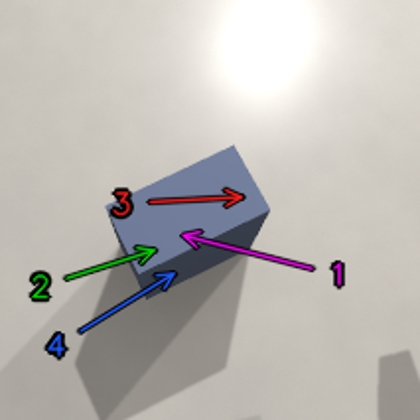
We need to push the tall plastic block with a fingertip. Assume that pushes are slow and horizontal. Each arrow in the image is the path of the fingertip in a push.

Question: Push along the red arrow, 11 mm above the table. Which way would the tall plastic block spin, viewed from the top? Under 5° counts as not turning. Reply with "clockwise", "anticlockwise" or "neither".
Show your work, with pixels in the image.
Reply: The push goes from [149, 201] to [241, 197].
In the image, it goes mostly right.
The center of mass is at [186, 229]. Projected to the push's height, it's at [185, 242].
The push's line passes above the center of mass.
Pushing right, above the center of mass, turns it clockwise.
Answer: clockwise
